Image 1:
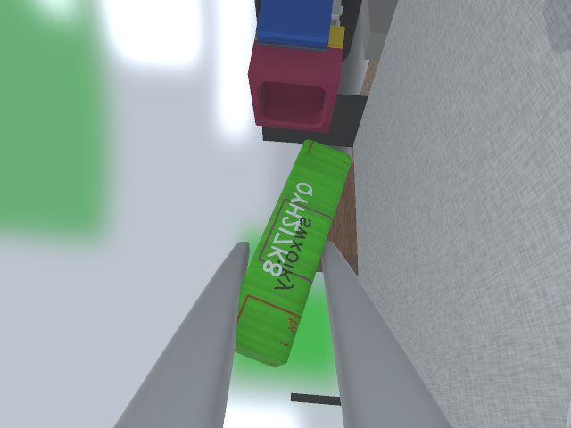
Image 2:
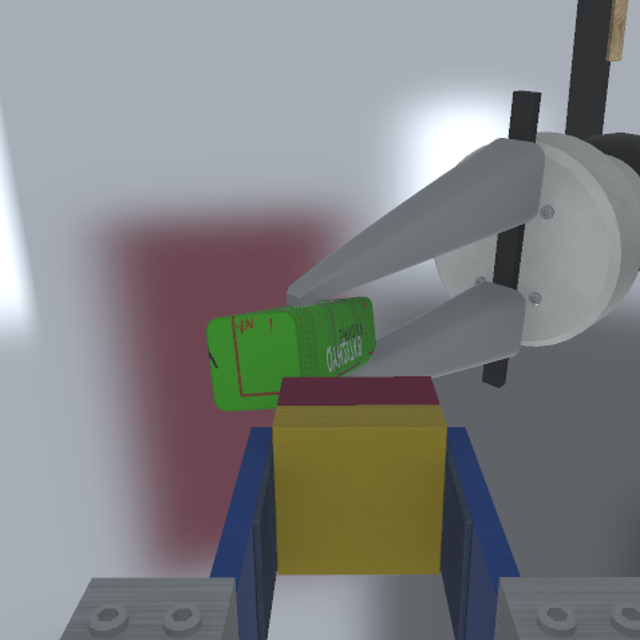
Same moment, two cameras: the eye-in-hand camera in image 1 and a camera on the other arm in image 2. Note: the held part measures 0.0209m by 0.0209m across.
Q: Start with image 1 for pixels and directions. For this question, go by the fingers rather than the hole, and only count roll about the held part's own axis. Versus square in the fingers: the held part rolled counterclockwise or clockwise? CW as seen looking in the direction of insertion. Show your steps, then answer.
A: Across its tip, its midline runs from (301, 153) to (344, 170)
Square in the fingers, that would run from (300, 156) to (345, 167)
So it's rolled about 12° clockwise
So: Clockwise

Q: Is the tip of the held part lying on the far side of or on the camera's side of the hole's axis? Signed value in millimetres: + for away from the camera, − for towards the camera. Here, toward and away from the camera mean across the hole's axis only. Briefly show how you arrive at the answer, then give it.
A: Image 1: tip at (322, 162), hole at (292, 107)
Image 2: tip at (252, 362), hole at (356, 443)
Let g be the gap along the axis, d the offset away from image 1's camera, and s the offset to the right in image 1
s ≈ 14.5 mm
In image 1 it looks 20.3 mm out along the axis: 0.82 g + 0.58 d - 0.04 s = 20.3
In image 2 it looks -21.8 mm across the axis (right is positive): -1.0 d + 0.05 s = -21.8
Solving: g = 9.5 mm, d = 22.5 mm
So: +22.5

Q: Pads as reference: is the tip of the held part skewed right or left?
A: Right

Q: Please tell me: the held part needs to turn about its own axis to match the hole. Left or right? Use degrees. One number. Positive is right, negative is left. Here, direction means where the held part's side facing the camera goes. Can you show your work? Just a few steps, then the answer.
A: Across its tip, its midline runs from (301, 153) to (344, 170)
Matched to the hole, that would run from (301, 155) to (344, 168)
So it's rolled about 8° right
So: -8

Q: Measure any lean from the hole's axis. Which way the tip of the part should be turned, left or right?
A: It should be turned to the left.

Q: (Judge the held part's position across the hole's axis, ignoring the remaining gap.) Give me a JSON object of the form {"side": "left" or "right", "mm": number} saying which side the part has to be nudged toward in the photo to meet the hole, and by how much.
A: {"side": "left", "mm": 14.5}

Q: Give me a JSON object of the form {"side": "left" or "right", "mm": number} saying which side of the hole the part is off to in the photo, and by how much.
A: {"side": "right", "mm": 14.5}

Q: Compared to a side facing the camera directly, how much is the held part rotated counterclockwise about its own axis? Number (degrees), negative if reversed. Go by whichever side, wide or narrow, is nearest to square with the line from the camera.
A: -3

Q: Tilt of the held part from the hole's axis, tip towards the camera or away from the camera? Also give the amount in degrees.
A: Away, 15°

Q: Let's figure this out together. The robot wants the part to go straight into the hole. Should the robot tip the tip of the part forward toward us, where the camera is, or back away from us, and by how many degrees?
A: Forward toward us, 15 degrees.
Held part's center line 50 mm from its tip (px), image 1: (283, 264)
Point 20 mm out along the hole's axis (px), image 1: (285, 155)
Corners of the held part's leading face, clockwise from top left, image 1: (307, 138), (352, 156), (336, 183), (296, 167)
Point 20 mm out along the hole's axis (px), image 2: (354, 405)
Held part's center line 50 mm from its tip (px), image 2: (317, 339)
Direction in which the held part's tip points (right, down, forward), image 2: [-0.25, 0.10, -0.96]
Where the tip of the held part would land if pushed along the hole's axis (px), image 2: (247, 379)
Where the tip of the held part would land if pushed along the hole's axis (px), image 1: (324, 142)

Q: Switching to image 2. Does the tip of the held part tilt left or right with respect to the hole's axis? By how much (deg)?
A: Left, 16°

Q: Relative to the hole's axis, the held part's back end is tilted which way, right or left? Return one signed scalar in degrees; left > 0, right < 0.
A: -16
